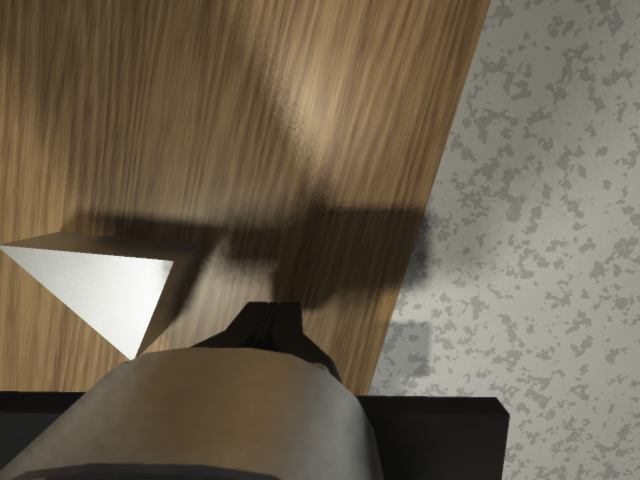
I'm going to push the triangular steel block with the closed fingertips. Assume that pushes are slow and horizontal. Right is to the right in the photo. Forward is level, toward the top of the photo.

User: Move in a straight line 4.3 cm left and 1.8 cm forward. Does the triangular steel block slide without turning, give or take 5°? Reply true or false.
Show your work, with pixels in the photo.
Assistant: The push goes from (274, 321) to (156, 274).
In the photo, it goes mostly left.
The center of mass is at (124, 279). Projected to the push's height, it's at (119, 281).
The push's line passes above the center of mass.
Pushing left, above the center of mass, turns it counterclockwise.
Answer: false
